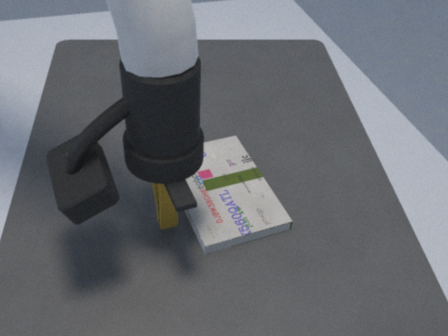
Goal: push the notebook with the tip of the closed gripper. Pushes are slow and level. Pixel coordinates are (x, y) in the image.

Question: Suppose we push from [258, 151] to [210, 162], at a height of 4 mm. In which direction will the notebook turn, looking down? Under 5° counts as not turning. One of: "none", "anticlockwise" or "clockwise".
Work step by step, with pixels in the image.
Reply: In the image, it goes mostly left.
The center of mass is at [222, 188].
The push's line passes above the center of mass.
Pushing left, above the center of mass, turns it counterclockwise.
Answer: anticlockwise
